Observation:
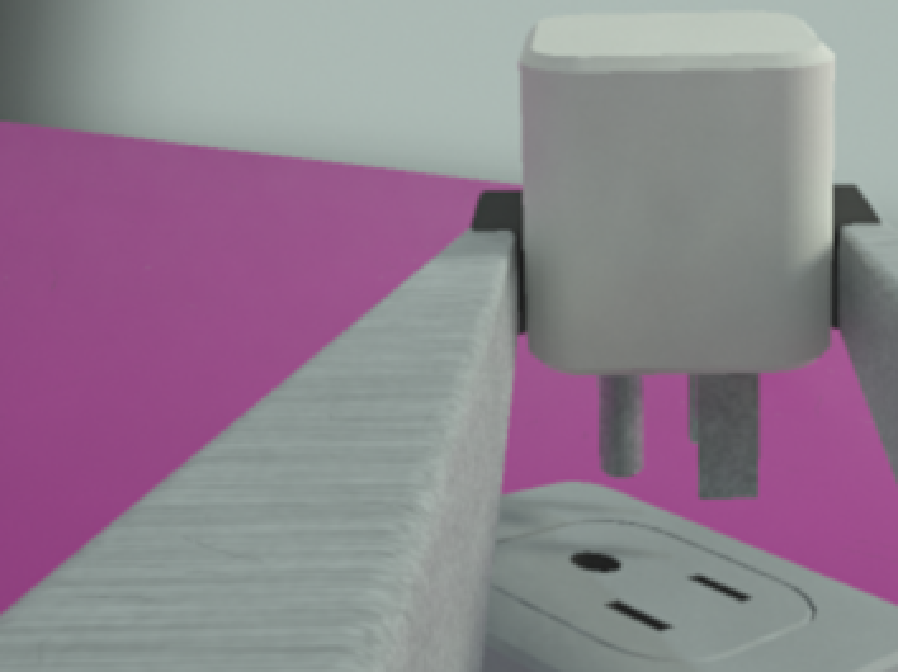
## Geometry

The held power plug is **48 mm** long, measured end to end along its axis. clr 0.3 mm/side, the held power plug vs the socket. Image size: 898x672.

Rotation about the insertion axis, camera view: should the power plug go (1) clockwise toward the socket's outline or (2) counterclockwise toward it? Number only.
1

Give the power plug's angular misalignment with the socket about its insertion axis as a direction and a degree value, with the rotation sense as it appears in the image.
anticlockwise 43 deg

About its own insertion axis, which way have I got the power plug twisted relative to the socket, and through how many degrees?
Counterclockwise, through 43 degrees.

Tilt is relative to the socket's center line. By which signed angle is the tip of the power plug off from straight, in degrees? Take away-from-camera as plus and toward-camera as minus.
+11°

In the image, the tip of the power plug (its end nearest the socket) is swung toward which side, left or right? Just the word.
right

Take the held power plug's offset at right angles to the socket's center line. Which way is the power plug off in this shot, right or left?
It's off to the right.

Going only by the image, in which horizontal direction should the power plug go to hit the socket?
Leftward

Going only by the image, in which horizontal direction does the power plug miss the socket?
Rightward

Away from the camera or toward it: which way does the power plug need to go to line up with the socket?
toward

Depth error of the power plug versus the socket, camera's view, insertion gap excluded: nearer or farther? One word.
farther
